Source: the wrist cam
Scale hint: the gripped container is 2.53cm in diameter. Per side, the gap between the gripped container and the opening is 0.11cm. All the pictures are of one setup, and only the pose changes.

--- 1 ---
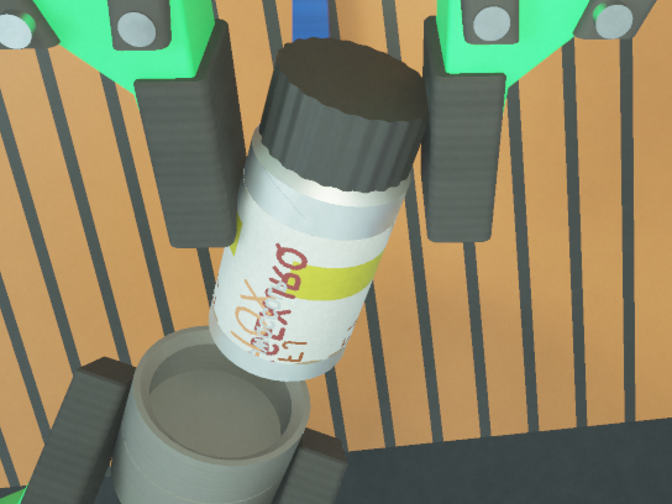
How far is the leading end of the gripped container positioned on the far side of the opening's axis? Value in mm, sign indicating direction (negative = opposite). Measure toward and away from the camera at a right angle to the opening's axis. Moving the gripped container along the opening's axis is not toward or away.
0.8
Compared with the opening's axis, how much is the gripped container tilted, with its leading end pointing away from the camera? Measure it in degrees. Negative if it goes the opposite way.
3
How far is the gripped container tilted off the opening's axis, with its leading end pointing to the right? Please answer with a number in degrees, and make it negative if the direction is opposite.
3
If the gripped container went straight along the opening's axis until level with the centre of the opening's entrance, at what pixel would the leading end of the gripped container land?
(252, 395)

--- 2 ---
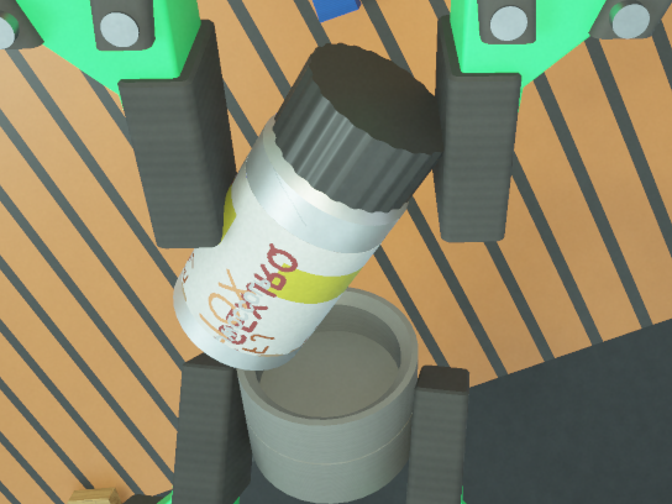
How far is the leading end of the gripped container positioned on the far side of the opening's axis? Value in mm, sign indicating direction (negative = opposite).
4.1
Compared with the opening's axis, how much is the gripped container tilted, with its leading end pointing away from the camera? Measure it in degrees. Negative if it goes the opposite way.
8
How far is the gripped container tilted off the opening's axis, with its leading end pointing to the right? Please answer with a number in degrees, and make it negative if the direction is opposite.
-29
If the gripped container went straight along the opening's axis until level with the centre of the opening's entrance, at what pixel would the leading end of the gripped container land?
(242, 346)

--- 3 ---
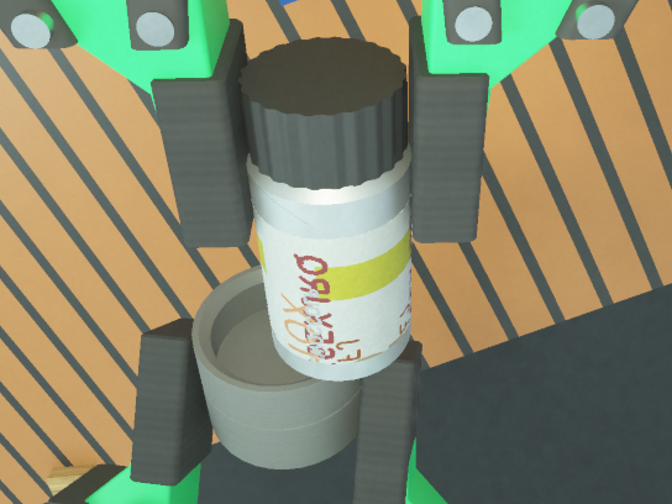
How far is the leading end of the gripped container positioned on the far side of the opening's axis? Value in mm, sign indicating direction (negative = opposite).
-8.1
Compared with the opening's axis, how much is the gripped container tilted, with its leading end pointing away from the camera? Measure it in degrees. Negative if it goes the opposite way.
-1
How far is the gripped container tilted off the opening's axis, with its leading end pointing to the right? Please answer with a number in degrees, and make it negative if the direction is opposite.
0
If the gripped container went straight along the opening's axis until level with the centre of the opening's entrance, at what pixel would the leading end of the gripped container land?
(343, 345)
